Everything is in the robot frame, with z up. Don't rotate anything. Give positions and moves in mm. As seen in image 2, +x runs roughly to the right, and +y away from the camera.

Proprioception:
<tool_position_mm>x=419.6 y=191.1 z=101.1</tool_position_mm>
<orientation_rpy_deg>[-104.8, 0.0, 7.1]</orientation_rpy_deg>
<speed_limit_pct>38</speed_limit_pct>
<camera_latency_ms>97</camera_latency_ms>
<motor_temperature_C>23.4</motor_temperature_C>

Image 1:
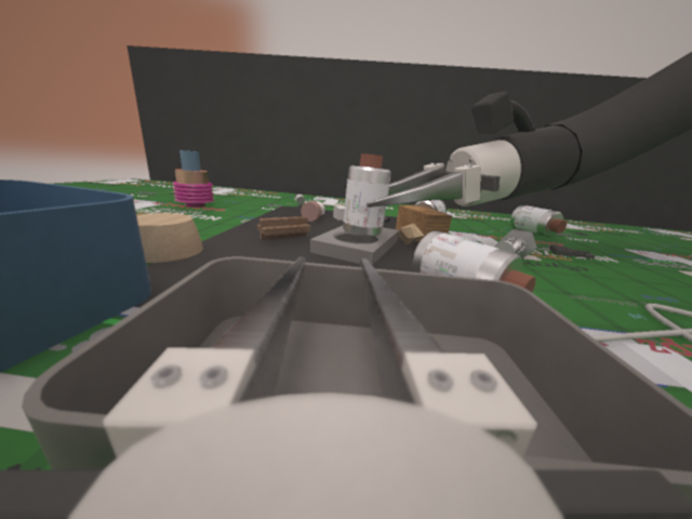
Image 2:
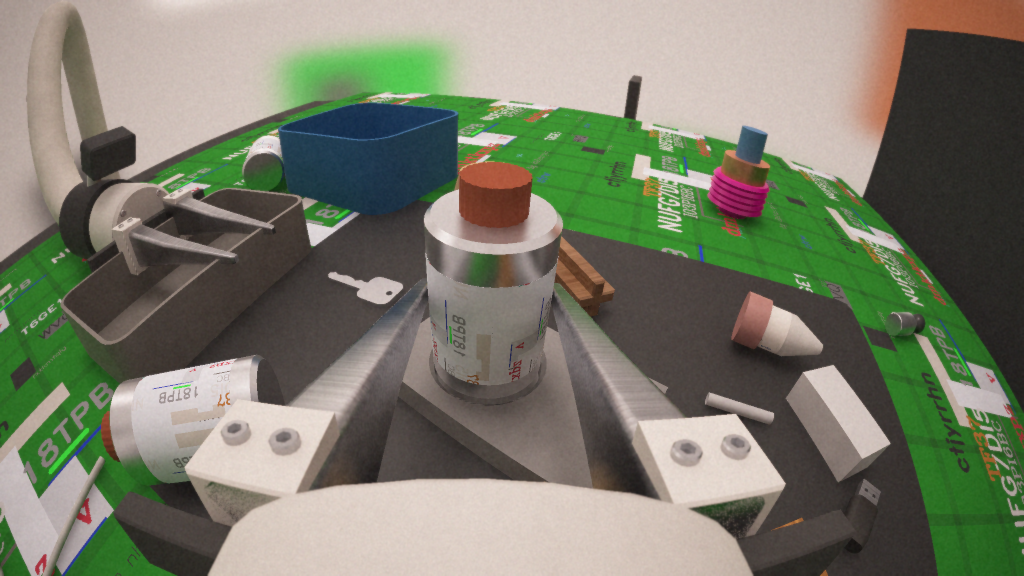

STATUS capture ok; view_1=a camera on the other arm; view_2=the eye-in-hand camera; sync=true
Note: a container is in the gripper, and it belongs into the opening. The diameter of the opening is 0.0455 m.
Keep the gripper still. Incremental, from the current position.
x=0.0 y=0.0 z=0.0
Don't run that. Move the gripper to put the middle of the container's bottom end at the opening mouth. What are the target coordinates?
x=419.2 y=197.5 z=94.8
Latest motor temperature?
23.4 C
